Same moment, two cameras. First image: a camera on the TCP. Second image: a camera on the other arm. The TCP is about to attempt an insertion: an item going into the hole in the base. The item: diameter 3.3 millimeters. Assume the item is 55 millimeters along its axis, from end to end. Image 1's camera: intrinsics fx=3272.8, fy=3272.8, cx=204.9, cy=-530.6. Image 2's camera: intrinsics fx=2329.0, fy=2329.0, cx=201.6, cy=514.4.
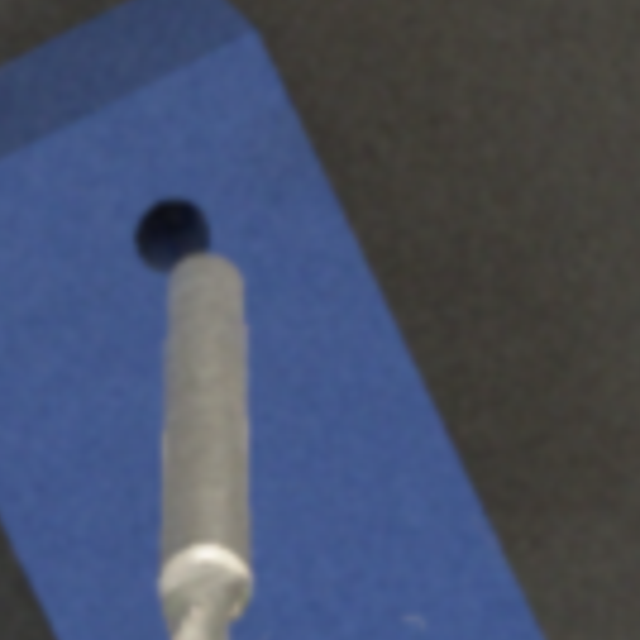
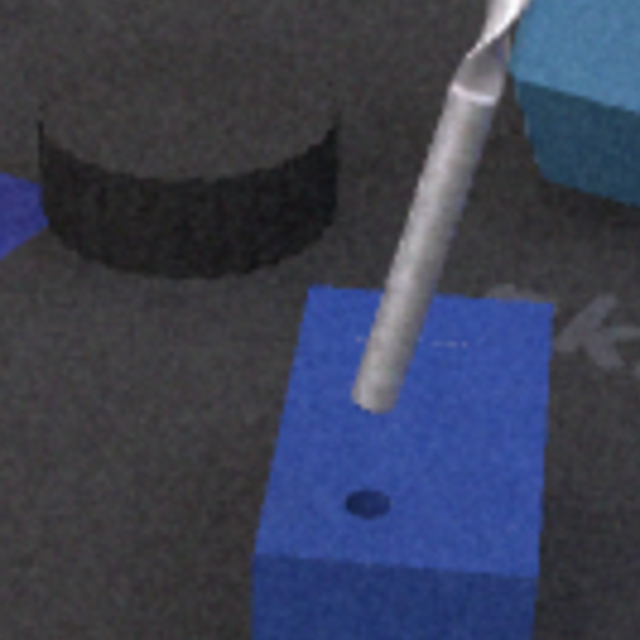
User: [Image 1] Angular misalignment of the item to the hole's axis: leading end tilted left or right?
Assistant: Right
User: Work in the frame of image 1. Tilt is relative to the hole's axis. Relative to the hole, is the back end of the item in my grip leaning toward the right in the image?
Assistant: No
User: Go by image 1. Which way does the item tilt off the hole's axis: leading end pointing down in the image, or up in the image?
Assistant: Up
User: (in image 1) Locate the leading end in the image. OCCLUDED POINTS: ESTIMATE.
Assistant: (205, 286)
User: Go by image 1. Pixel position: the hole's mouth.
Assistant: (172, 236)
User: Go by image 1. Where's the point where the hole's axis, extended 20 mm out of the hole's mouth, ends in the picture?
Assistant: (251, 356)
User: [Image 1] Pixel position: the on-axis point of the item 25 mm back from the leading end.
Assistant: (205, 594)
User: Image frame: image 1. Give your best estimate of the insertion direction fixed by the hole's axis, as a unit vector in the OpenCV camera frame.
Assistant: [-0.17, -0.01, 0.99]
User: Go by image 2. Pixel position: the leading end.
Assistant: (372, 403)
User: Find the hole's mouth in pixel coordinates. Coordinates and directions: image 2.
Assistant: (367, 503)
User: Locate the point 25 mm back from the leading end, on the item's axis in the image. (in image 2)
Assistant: (477, 86)
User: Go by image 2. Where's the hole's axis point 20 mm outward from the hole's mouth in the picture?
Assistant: (378, 272)
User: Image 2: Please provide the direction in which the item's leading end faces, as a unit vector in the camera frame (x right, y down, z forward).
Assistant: [-0.24, 0.81, 0.54]
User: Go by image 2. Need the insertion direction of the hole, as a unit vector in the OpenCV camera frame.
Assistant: [0.01, 0.79, 0.61]
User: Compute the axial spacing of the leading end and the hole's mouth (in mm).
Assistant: 9.1 mm
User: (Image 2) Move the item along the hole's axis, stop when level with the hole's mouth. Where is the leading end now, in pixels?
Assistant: (368, 504)
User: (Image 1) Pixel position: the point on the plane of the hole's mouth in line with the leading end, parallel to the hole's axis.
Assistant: (172, 236)
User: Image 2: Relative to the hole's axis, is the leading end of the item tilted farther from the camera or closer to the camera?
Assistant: Closer
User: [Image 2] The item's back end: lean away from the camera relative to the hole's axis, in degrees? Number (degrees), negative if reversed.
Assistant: 5
